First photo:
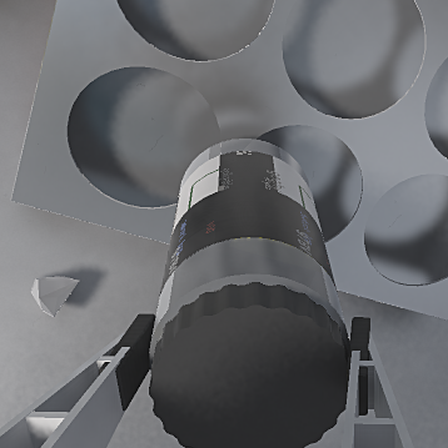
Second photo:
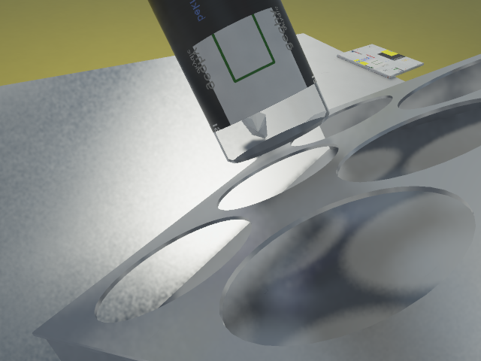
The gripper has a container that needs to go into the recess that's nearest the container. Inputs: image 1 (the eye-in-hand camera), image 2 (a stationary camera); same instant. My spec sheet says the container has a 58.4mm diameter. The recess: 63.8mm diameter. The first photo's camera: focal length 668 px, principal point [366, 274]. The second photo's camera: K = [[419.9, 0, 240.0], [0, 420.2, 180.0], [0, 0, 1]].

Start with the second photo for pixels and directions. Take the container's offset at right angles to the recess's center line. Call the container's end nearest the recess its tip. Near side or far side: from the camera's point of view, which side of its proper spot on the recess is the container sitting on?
Far side
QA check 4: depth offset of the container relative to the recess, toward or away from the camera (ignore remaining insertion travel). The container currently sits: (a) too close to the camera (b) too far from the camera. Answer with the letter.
b
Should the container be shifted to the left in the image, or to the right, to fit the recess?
It should be shifted to the left.
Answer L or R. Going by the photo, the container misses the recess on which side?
R
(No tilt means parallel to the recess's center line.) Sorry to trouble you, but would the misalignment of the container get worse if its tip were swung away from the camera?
No
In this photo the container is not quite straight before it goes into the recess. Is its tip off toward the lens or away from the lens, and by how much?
Toward the lens, 3°
